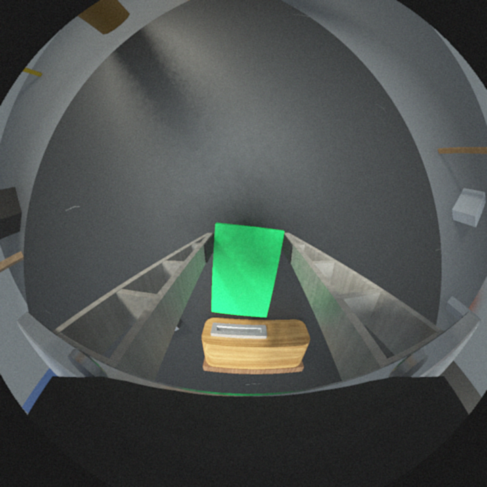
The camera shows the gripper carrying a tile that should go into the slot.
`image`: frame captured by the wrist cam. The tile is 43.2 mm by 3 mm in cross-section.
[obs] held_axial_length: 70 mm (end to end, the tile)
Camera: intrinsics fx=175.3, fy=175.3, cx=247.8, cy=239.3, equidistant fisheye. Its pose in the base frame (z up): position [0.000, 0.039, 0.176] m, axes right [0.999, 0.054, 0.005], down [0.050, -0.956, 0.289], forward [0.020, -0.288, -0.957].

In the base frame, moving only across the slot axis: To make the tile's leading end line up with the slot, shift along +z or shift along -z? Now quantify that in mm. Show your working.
Move right ≈ 0.4 mm, along [1.00, 0.00, -0.01]
Move farther from the camera ≈ 22.7 mm, along [-0.01, 0.00, -1.00]
z: 0.4 × -0.01 + 22.7 × -1.0 = -22.7 mm
So: -z, 22.7 mm
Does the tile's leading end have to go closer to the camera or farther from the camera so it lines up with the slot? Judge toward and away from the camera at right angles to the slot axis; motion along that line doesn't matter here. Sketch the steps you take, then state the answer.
Tip at (239, 313), slot at (239, 329)
Gap along the axis ≈ 42.4 mm
Pushed straight in, it lands at (238, 346)
Its miss has a component of 16.6 px closer to the camera
Scale that way ≈ 0.73 px/mm
Offset = 16.6 / 0.73 = 22.7 mm
So: farther
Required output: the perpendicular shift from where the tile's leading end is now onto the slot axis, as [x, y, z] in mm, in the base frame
[0.1, 0.0, -22.8]
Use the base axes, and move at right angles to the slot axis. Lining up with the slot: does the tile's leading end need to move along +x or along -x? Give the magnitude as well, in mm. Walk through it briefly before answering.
Move right ≈ 0.4 mm, along [1.00, 0.00, -0.01]
Move farther from the camera ≈ 22.7 mm, along [-0.01, 0.00, -1.00]
x: 0.4 × 1.0 + 22.7 × -0.01 = 0.2 mm
So: +x, 0.2 mm
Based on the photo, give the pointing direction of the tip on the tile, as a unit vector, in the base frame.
[-0.07, -1.00, -0.01]
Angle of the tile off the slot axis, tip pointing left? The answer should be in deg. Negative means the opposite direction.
4
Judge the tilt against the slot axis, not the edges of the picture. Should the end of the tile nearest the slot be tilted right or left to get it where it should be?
right
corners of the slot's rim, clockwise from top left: (217, 326), (260, 328), (261, 332), (216, 330)
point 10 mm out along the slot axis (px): (239, 323)
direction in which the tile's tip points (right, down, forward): [-0.12, 0.95, 0.30]
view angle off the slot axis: 44°
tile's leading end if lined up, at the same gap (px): (240, 297)
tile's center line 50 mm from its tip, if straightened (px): (241, 255)
